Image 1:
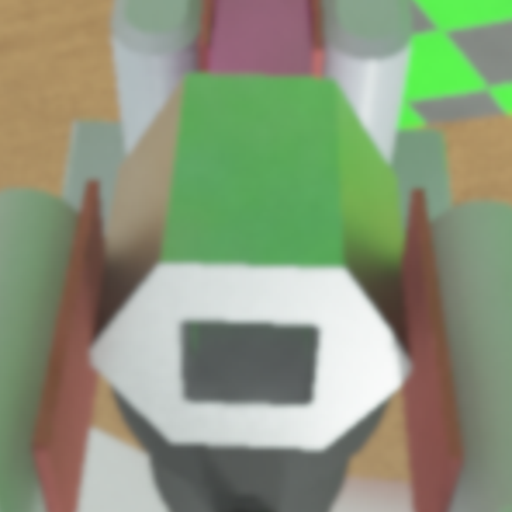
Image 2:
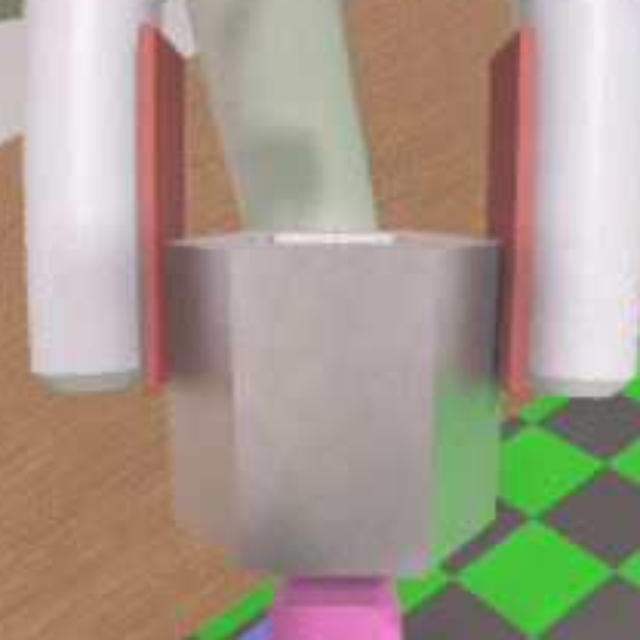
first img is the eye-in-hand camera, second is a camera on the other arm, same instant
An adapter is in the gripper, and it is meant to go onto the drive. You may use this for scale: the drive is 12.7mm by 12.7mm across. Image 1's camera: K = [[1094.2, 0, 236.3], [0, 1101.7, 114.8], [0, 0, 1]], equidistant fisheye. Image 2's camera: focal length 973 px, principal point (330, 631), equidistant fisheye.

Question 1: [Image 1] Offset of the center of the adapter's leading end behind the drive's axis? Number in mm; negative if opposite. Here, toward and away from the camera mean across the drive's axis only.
-2.2

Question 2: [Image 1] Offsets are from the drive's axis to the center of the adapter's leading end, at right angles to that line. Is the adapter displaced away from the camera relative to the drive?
No

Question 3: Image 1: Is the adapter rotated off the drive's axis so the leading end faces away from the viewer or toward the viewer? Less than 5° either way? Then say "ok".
ok
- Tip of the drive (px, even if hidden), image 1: (258, 151)
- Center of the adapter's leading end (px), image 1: (257, 171)
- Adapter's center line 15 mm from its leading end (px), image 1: (253, 270)
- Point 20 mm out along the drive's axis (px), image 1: (255, 275)
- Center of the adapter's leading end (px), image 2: (334, 521)
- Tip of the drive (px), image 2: (334, 588)
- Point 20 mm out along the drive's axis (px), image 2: (336, 384)
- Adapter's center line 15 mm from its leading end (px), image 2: (334, 368)
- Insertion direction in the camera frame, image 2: [-0.01, 0.90, 0.43]
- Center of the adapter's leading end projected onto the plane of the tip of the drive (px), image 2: (333, 579)
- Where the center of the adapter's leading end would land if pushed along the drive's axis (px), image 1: (258, 136)

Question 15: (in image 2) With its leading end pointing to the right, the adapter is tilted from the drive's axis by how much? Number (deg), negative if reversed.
1
